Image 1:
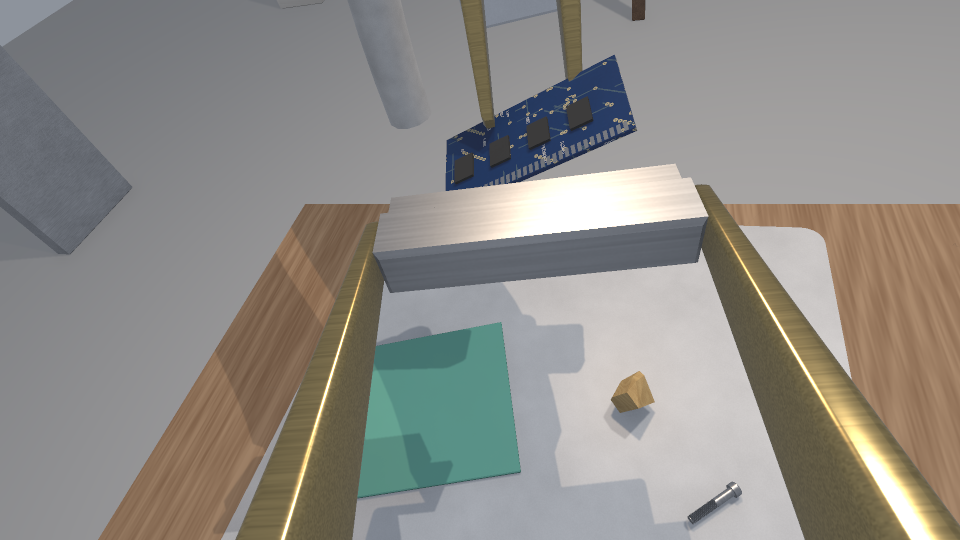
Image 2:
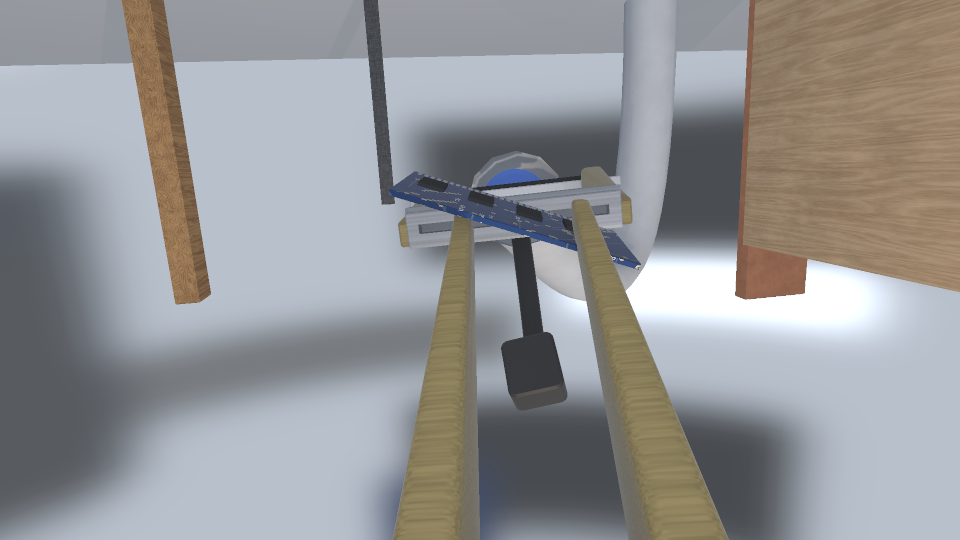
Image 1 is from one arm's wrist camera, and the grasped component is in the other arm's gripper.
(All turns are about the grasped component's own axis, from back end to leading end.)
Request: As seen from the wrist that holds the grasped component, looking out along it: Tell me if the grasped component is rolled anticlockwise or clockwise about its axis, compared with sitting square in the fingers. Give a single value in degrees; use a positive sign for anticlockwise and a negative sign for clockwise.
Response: -23
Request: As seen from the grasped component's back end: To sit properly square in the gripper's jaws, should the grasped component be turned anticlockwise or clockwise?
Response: Anticlockwise
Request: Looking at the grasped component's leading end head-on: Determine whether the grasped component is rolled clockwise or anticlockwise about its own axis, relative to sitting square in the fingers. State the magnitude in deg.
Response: 23° anticlockwise
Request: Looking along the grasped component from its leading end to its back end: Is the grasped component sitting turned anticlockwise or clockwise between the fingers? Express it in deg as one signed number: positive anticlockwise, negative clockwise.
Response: 23
